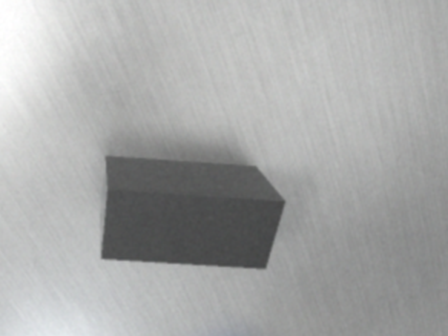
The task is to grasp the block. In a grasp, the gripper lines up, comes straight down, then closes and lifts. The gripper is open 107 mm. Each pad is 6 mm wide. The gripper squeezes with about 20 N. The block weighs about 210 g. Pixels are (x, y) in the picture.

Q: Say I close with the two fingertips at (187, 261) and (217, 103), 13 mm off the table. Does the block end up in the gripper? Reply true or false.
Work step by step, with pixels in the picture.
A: Way in: clear.
The fingers overlap it by 42 mm from their tips.
Width at the pads: 44 mm
Once gripped, the pads press on it head-on.
Weight: about 210 g
Center of mass: (182, 210), 13 mm horizontally from the middle of where it's gripped
The pads can hold that.
Answer: true
